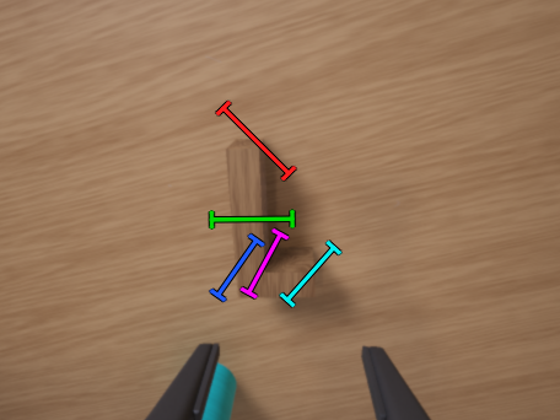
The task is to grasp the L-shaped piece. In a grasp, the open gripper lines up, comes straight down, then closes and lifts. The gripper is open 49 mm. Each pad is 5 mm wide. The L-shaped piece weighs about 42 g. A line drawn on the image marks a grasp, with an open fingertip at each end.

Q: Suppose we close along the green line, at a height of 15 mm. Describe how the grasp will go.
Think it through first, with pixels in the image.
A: Open fingertips: (211, 219) and (292, 218)
Way in: clear.
The fingers overlap it by 20 mm from their tips.
Width at the pads: 16 mm
Once gripped, the pads press on it head-on.
Weight: about 42 g
Center of mass: (261, 231), 9 mm horizontally from the middle of where it's gripped
The pads can hold that.
Answer: It's held firmly, and lifts cleanly.
